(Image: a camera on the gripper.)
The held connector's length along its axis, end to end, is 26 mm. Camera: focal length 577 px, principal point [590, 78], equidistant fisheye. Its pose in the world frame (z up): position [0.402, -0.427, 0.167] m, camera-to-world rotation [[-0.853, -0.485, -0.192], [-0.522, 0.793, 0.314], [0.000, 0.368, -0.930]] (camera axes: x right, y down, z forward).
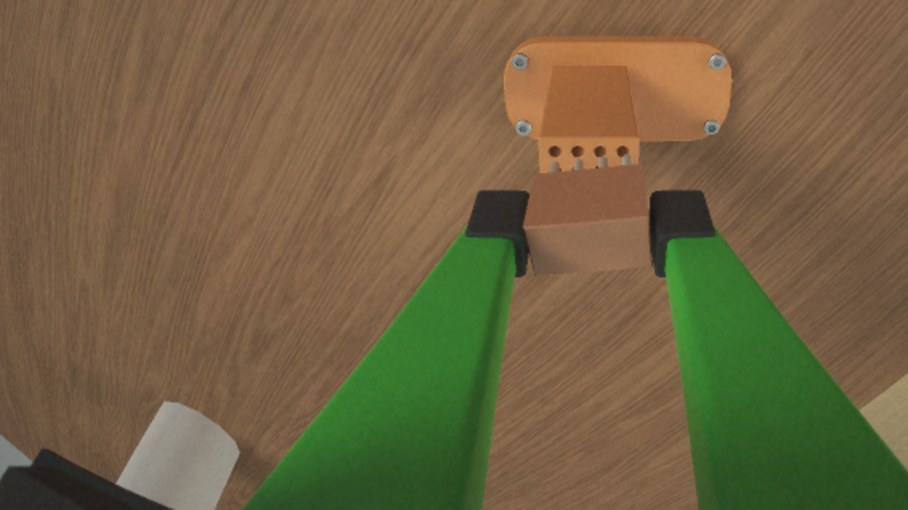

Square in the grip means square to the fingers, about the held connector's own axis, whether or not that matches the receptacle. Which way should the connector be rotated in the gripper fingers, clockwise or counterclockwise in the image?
Clockwise
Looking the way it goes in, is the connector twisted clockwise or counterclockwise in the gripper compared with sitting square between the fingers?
It's twisted counterclockwise in the gripper.
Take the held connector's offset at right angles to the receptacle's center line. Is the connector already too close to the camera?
Yes
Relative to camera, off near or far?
Near
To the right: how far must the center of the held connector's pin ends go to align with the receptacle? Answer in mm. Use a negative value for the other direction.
-0.8
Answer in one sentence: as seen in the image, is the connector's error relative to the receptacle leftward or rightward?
Its error is rightward.
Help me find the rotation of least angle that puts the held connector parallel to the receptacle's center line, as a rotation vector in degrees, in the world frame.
[1, -1, 0]
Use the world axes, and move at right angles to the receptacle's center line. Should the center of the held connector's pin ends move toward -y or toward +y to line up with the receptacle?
+y
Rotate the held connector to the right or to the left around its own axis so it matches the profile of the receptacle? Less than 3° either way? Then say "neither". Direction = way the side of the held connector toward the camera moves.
Right
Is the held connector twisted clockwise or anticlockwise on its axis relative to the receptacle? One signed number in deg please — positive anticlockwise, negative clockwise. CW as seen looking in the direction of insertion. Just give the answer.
7
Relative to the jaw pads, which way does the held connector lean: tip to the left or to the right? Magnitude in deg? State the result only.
1° right
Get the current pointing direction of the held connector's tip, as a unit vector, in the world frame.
[-0.02, -0.01, -1.00]
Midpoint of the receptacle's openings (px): [588, 162]
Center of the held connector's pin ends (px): [592, 172]
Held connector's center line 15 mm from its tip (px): [590, 212]
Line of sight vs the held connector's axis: 31°
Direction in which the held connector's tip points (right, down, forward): [0.03, -0.37, 0.93]
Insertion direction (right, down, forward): [0.00, -0.37, 0.93]
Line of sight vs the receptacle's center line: 30°
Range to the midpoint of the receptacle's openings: 13.1 cm
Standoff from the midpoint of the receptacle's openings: 8.5 mm
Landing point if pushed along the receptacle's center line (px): [592, 152]
